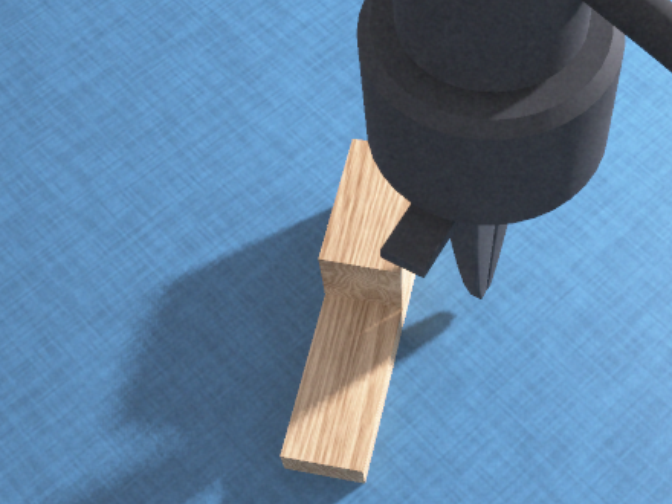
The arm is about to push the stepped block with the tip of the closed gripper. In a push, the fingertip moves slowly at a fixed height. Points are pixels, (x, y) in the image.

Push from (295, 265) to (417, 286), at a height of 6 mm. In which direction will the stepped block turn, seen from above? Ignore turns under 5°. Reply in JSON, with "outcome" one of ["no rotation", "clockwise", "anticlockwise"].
{"outcome": "clockwise"}
